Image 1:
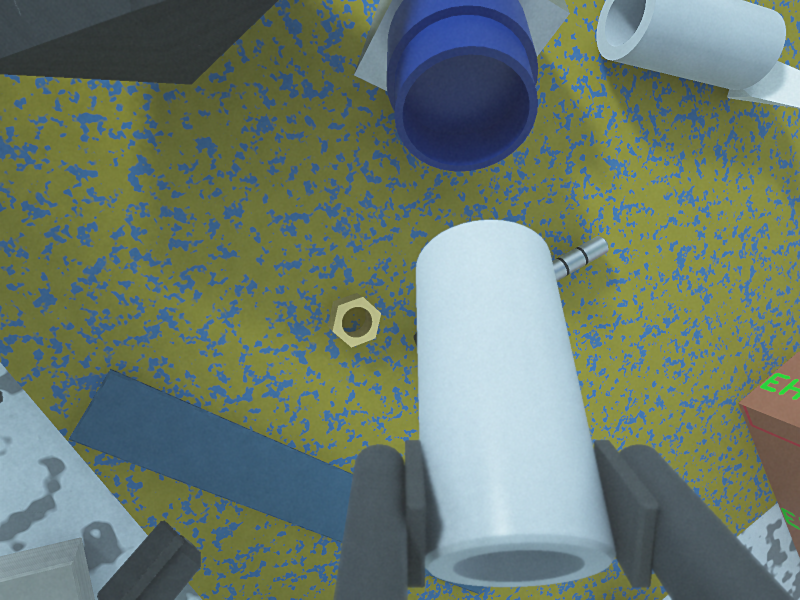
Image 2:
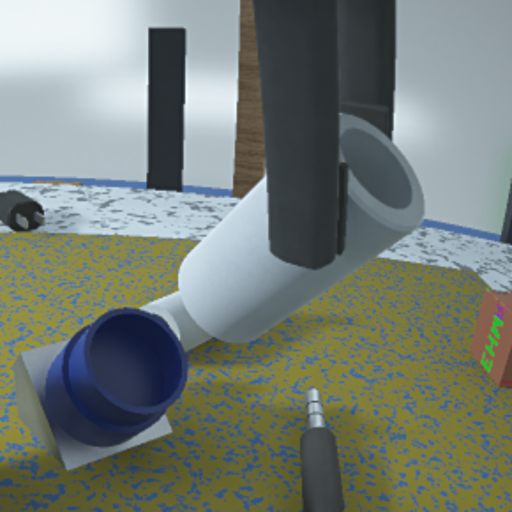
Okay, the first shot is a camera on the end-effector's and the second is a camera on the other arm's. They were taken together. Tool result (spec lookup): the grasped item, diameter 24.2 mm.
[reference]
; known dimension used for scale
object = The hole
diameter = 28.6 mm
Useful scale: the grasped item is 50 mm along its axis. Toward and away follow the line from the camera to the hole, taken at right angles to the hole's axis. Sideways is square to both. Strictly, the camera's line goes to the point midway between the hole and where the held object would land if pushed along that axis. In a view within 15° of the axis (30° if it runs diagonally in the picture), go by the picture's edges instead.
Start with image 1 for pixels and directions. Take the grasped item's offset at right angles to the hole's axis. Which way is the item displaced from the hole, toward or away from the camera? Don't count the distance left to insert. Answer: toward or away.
away

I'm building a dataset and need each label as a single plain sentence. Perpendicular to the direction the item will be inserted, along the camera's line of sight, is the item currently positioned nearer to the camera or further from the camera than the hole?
It is positioned further from the camera.

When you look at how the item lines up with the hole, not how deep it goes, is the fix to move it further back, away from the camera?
No
